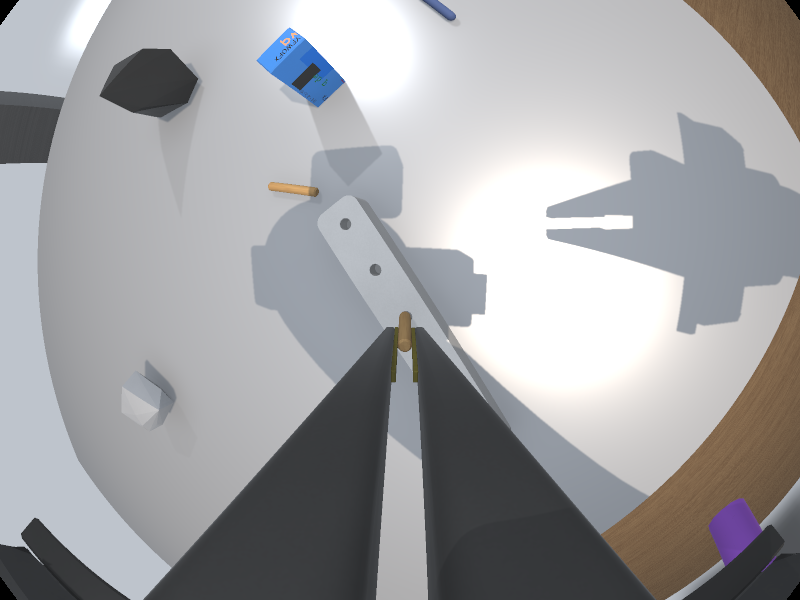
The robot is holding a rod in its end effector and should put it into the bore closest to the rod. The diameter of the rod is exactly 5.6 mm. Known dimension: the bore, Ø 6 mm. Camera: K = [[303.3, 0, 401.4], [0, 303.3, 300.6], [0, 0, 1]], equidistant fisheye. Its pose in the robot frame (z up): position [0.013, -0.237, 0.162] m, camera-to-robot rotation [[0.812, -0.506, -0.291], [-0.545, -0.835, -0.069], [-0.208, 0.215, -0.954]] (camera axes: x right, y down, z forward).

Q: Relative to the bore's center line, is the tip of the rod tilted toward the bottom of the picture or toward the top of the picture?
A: Up

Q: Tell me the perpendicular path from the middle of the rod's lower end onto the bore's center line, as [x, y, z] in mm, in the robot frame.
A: [-0.7, -0.9, 0.0]

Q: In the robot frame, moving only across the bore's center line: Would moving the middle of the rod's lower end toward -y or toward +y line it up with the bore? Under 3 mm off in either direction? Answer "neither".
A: neither

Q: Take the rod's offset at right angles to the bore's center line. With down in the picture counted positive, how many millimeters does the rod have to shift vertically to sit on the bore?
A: 1.1 mm

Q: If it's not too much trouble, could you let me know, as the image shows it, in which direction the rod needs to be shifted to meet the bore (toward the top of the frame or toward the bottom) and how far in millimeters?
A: Toward the bottom of the frame, 1.1 mm

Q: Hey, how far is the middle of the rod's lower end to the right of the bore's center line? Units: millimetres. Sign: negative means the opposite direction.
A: 0.0

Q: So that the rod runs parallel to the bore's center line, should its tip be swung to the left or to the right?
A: Right

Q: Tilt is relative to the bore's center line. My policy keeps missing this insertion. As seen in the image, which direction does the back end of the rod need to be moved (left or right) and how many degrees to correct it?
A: Left, 11 degrees

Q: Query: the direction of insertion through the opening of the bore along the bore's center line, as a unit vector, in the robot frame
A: [0.00, 0.00, -1.00]
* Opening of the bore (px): (406, 317)
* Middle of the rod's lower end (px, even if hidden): (404, 316)
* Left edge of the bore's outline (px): (400, 316)
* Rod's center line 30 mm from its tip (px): (404, 340)
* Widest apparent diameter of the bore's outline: 12 px
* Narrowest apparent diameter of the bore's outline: 11 px
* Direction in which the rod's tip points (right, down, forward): [0.01, -0.27, 0.96]
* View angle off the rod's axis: 19 degrees
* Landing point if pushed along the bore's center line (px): (406, 314)
